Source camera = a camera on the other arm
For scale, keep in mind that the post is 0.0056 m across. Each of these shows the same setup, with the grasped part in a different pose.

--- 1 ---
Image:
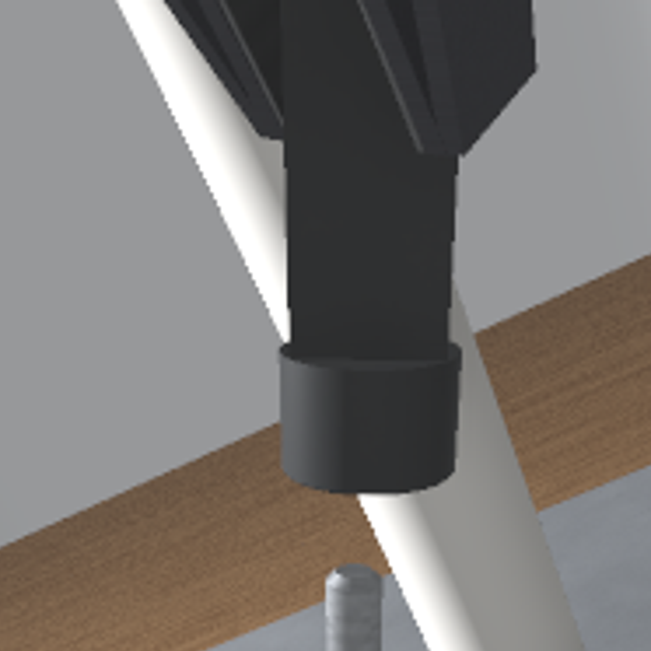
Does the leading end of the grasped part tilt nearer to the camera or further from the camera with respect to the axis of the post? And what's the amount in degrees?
0 deg
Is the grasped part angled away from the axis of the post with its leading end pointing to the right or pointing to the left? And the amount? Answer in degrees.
0 deg
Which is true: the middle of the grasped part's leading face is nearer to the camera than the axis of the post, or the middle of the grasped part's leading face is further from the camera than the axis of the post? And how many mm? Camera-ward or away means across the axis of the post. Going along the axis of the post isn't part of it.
further, 2.1 mm
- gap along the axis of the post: 9.3 mm

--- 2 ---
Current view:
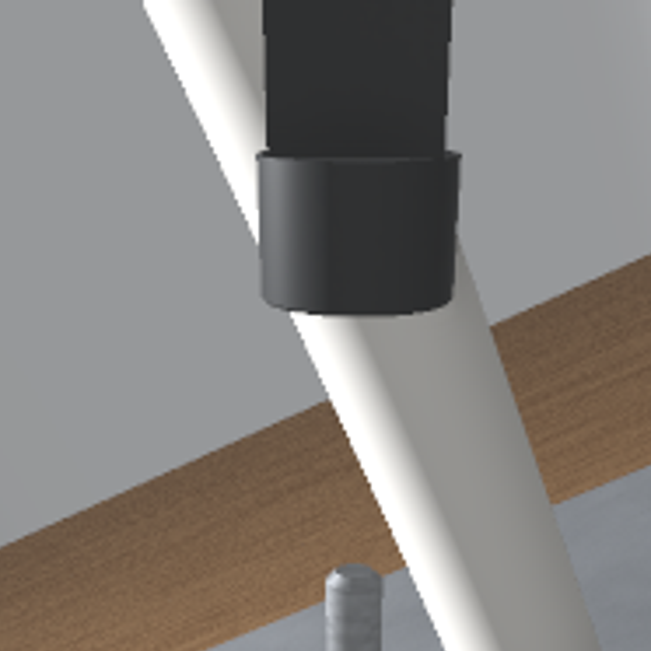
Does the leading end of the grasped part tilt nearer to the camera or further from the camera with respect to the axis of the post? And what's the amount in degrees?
0 deg
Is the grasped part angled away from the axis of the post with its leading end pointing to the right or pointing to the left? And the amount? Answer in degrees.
0 deg
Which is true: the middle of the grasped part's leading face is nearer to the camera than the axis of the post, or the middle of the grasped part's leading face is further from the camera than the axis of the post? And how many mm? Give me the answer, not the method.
0.0 mm
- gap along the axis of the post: 24.4 mm

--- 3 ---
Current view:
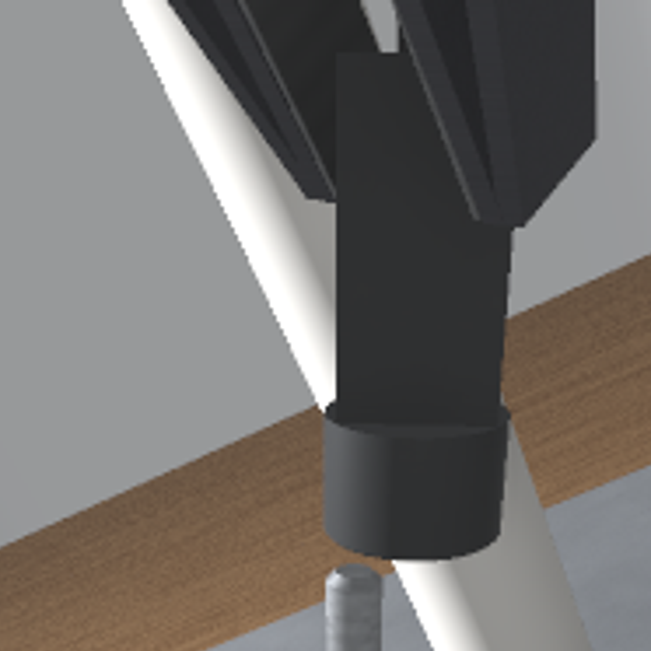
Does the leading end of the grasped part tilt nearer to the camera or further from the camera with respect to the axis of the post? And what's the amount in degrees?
0 deg
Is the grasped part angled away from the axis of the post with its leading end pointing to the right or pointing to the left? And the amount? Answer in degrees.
0 deg
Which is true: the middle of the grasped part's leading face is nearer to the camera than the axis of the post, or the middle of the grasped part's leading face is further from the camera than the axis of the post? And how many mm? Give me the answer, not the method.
nearer, 3.0 mm
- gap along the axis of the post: 5.3 mm

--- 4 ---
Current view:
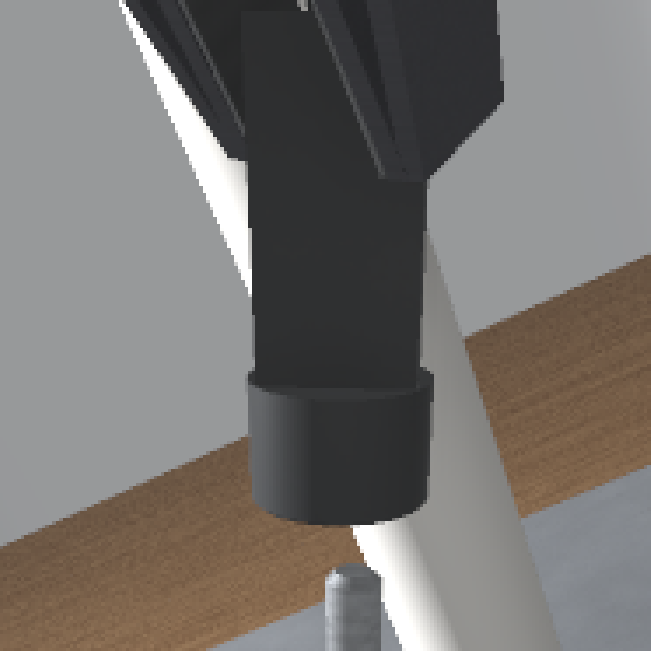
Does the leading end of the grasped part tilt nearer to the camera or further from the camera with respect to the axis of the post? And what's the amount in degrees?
0 deg
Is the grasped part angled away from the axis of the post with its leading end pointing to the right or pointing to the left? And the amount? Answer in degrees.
0 deg
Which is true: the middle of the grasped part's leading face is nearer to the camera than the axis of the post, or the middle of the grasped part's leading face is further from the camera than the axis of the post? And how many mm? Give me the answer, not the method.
nearer, 1.4 mm
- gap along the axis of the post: 7.8 mm

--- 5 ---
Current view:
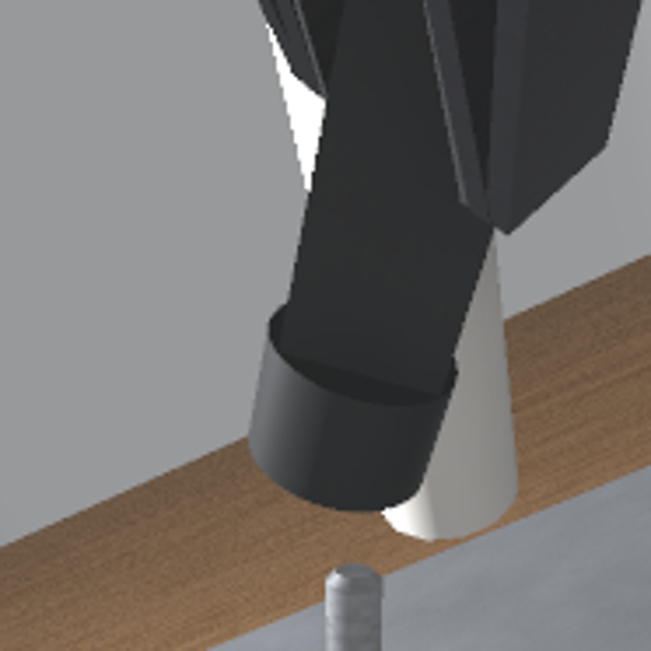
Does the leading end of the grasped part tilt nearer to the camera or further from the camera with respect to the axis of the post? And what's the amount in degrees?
further, 17 deg
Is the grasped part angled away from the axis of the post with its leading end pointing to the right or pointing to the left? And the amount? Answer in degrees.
left, 13 deg
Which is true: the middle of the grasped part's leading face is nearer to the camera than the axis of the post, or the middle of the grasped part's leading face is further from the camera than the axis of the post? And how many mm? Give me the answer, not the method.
nearer, 1.6 mm
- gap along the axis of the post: 11.5 mm

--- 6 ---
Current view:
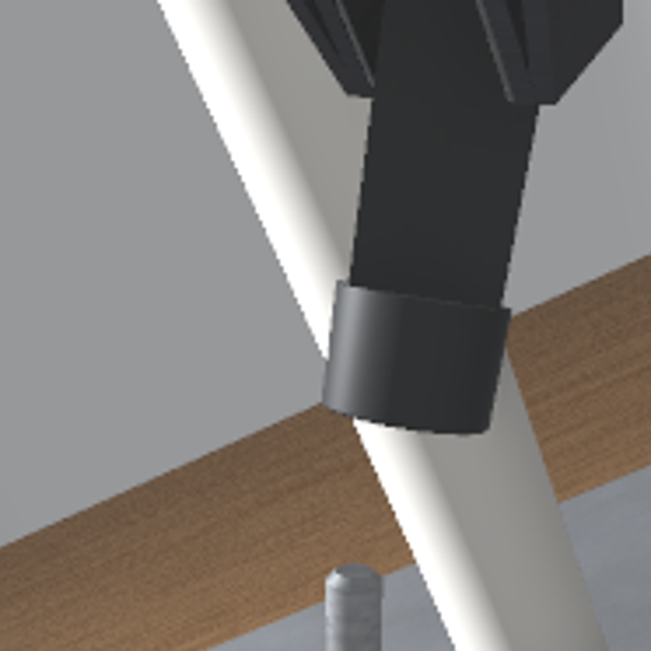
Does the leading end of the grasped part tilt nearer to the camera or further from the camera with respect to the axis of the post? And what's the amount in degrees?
nearer, 7 deg
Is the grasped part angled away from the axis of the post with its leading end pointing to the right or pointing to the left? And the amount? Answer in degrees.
left, 8 deg
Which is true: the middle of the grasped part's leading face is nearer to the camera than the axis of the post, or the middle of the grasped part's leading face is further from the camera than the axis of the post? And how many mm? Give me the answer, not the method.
further, 6.6 mm
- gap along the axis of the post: 12.9 mm
